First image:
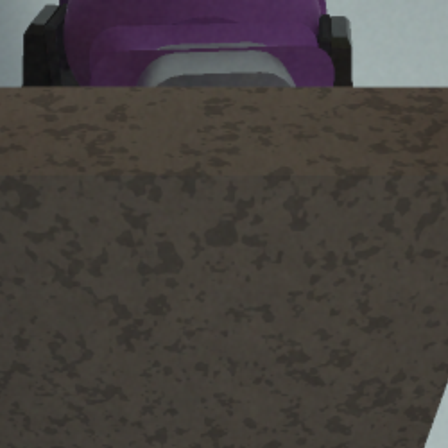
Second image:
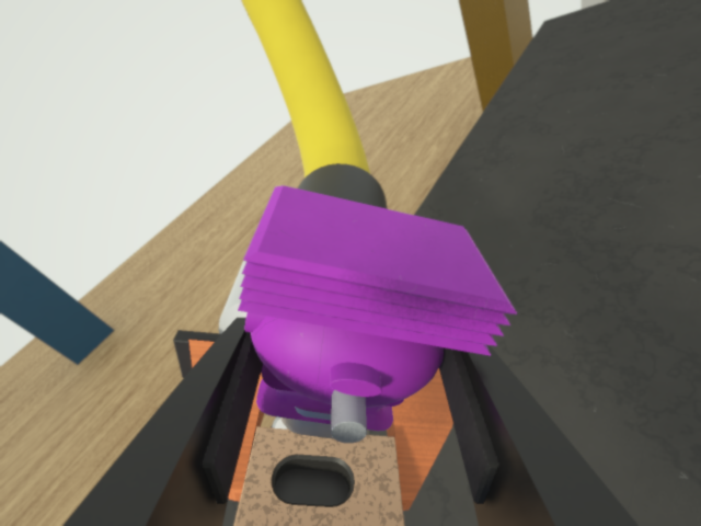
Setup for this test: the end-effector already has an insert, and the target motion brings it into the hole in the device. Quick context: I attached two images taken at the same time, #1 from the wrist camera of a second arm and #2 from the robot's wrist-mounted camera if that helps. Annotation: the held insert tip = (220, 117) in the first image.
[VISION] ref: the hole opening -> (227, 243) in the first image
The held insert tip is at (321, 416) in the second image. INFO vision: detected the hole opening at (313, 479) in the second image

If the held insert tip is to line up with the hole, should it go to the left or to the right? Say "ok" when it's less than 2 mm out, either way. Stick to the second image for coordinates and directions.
ok

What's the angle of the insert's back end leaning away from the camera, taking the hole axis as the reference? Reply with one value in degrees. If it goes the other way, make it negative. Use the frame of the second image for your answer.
0

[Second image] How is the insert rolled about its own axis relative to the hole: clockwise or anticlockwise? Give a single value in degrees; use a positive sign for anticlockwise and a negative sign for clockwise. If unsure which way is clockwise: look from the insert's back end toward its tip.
1
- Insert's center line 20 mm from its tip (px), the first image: (201, 60)
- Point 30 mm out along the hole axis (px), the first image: (221, 116)
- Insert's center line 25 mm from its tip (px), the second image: (344, 347)
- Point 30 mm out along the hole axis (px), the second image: (321, 416)
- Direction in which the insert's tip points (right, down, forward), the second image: [-0.24, 0.82, 0.52]
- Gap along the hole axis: 29.6 mm
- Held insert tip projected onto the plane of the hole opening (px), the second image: (313, 479)
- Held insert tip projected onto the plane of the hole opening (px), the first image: (227, 242)

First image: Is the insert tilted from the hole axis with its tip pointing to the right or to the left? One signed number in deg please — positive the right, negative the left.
7

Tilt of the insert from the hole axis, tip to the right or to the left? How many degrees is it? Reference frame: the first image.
7 degrees right
